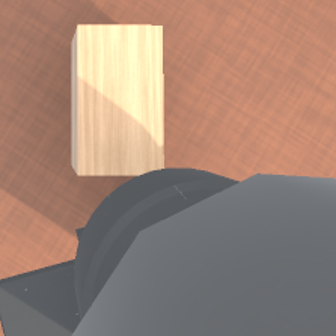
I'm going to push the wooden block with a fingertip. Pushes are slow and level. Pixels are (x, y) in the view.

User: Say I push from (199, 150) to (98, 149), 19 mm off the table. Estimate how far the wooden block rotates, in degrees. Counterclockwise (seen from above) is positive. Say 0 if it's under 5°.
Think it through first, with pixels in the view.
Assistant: In the view, it goes mostly left.
The center of mass is at (112, 101).
The push's line passes below the center of mass.
Pushing left, below the center of mass, turns it clockwise.
Answer: -55
